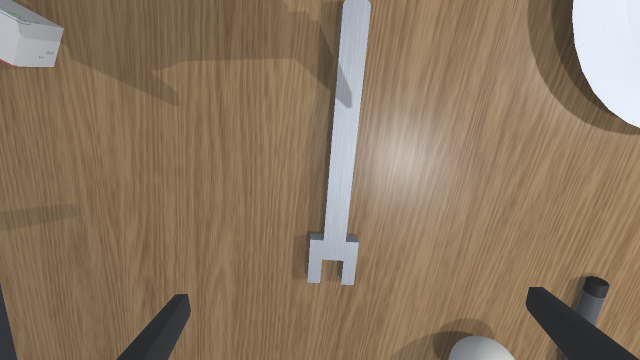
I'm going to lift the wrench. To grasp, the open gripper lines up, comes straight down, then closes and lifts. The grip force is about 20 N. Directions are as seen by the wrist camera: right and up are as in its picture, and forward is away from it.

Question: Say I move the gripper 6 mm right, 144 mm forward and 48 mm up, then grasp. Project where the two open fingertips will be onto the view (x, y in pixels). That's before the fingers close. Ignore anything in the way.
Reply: (274, 166) and (412, 163)

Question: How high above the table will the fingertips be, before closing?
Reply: 6 mm

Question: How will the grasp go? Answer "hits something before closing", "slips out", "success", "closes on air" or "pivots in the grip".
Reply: success

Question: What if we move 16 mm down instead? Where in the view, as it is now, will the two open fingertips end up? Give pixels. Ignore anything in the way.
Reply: (189, 354) and (527, 348)
